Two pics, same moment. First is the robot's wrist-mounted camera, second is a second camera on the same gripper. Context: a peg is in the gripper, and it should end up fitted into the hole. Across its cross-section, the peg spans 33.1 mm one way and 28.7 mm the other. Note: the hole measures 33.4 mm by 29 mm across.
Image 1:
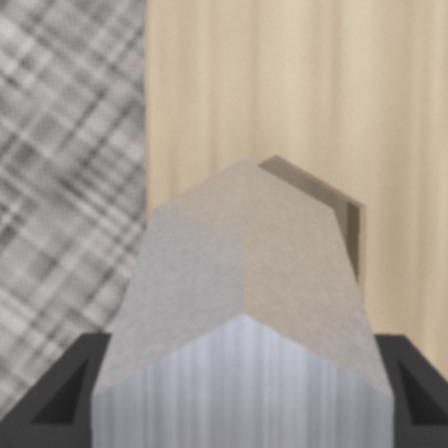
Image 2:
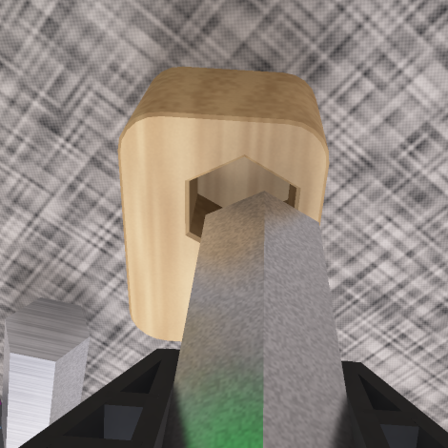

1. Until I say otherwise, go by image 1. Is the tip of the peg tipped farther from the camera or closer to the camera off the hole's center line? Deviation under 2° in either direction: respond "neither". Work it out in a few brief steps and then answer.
If it were straight, the peg would be seen about 18° from end-on
It's seen about 18° from end-on
Its rear end leans 18 - 18 = 0°
Answer: neither
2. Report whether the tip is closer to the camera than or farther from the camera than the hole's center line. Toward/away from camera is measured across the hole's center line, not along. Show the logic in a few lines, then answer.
Image 1: tip at (243, 259), hole at (275, 256)
Image 2: tip at (260, 245), hole at (241, 212)
Let g be the gap along the axis, d the offset away from image 1's camera, and s the offset to the right in image 1
s ≈ -5.3 mm
In image 1 it looks -0.1 mm out along the axis: 0.31 g + 0.95 d + 0.05 s = -0.1
In image 2 it looks 8.1 mm out along the axis: 0.55 g - 0.83 d + 0.06 s = 8.1
Solving: g = 10.4 mm, d = -3.2 mm
Answer: Closer
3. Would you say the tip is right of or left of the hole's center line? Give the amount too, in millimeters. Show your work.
Tip at (243, 259), hole at (275, 256)
Gap along the axis ≈ 10.3 mm
Pushed straight in, it lands at (243, 239)
Its miss has a component of 31.1 px left
Scale that way ≈ 5.84 px/mm
Offset = 31.1 / 5.84 = 5.3 mm
Answer: Left, 5.3 mm
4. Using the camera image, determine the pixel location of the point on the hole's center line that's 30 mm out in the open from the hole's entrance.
(281, 323)
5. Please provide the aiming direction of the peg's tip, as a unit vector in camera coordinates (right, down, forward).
[0.00, -0.13, 0.99]
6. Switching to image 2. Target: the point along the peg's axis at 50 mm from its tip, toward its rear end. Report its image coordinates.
(256, 420)
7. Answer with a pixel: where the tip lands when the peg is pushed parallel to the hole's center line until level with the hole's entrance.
(260, 222)
